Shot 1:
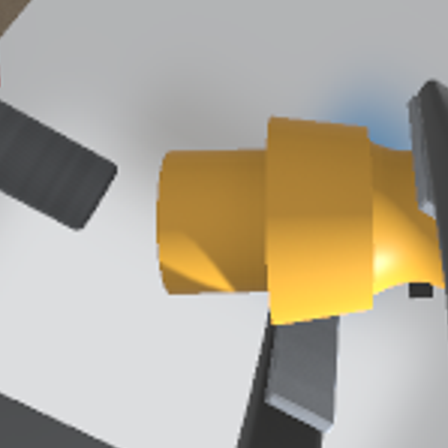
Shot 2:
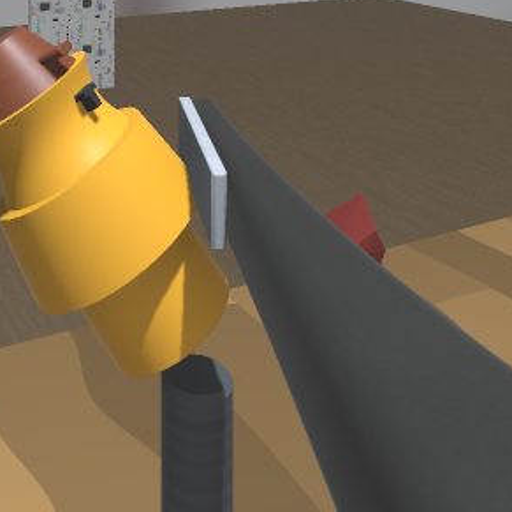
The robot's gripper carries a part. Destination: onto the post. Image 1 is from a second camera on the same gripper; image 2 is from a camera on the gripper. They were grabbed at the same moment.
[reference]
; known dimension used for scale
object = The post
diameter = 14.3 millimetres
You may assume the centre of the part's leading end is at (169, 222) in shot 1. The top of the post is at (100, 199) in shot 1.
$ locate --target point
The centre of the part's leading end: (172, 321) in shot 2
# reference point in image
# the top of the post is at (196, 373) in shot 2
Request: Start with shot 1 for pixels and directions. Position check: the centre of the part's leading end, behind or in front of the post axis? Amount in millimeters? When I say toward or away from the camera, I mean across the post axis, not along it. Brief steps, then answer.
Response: Shot 1: leading end at (169, 222), post at (100, 199)
Shot 2: leading end at (172, 321), post at (196, 373)
Let g be the gap along the axis, d the offset away from shot 1's camera, and s the offset downward in shot 1
s ≈ -2.4 mm
In shot 1 it looks 12.7 mm out along the axis: 1.0 g - 0.02 d = 12.7
In shot 2 it looks 8.0 mm out along the axis: 0.84 g + 0.5 d - 0.22 s = 8.0
Solving: g = 12.6 mm, d = -6.2 mm
Answer: 6.2 mm in front

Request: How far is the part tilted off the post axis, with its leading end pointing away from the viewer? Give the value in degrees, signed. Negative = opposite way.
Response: 17

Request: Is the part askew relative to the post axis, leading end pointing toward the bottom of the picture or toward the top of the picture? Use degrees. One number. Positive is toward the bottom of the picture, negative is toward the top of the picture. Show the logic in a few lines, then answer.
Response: Leading end at (169, 222)
30 mm back along its center line: (332, 218)
If it were straight, that would be at (307, 297)
The difference has a component of 79.5 px toward the top of the picture
At about 5.34 px/mm, that's 79.5 / 5.34 = 14.9 mm
Its back end leans asin(14.9 / 30) = 30° that way, so its leading end points toward the bottom of the picture
Answer: 30

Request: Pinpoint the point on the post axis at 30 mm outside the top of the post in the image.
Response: (239, 275)

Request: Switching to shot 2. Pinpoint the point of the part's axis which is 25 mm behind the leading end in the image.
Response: (100, 211)

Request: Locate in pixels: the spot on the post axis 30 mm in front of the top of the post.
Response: (196, 222)

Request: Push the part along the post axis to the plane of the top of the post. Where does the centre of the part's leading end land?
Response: (172, 386)

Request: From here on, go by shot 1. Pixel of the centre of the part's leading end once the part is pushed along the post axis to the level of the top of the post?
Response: (108, 188)
